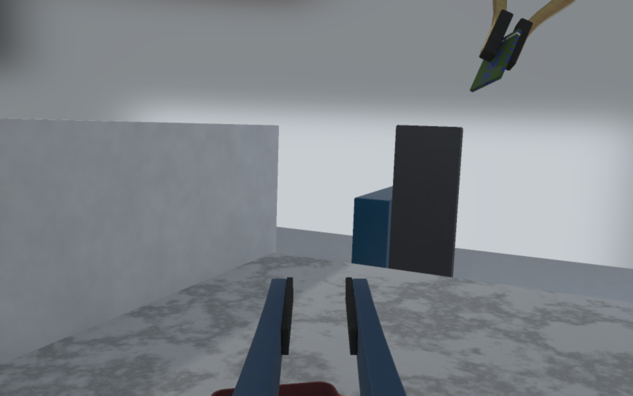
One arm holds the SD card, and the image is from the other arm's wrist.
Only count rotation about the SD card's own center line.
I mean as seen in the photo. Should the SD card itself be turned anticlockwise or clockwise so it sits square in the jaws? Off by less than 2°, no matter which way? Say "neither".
anticlockwise
